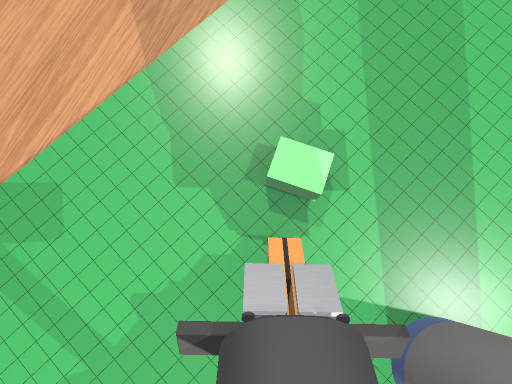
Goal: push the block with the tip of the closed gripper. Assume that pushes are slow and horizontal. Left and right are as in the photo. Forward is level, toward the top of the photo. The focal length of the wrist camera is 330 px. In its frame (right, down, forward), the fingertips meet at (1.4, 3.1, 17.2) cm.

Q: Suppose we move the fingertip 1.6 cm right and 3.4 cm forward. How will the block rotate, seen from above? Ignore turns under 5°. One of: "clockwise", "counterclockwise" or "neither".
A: counterclockwise
